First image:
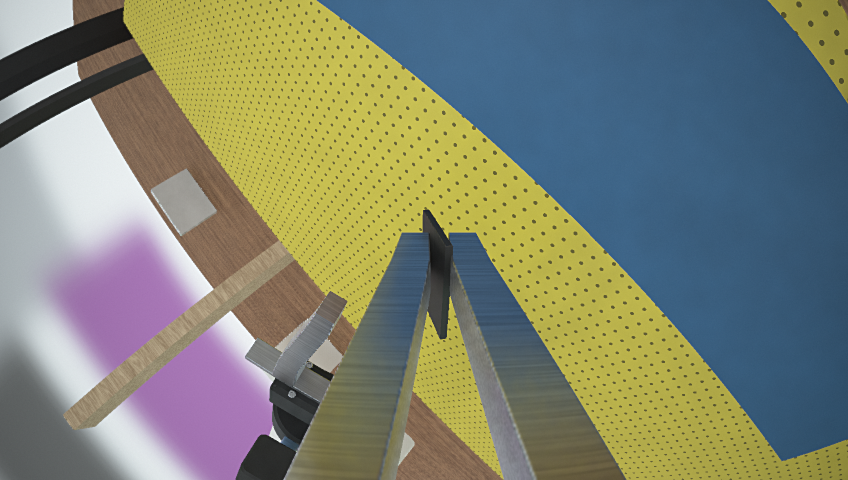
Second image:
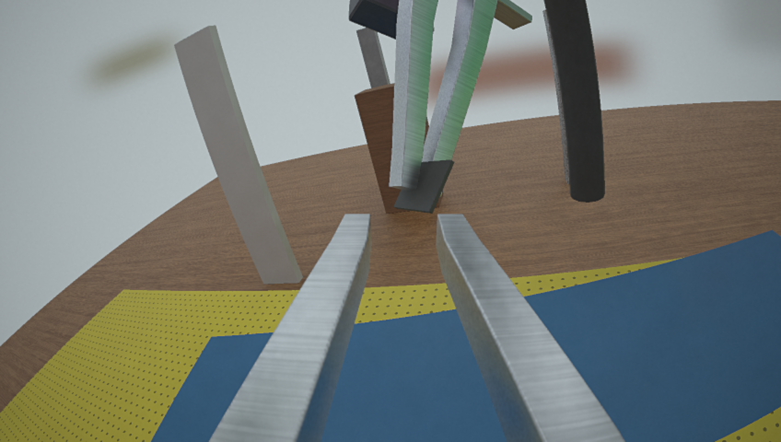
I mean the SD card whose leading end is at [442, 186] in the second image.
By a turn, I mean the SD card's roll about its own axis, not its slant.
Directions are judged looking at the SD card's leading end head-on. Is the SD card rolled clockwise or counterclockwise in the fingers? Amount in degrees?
clockwise, 14 deg
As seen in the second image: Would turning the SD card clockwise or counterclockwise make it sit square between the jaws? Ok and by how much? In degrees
counterclockwise, 14 deg
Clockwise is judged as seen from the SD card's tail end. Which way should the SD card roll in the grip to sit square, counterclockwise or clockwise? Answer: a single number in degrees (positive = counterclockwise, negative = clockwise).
-14
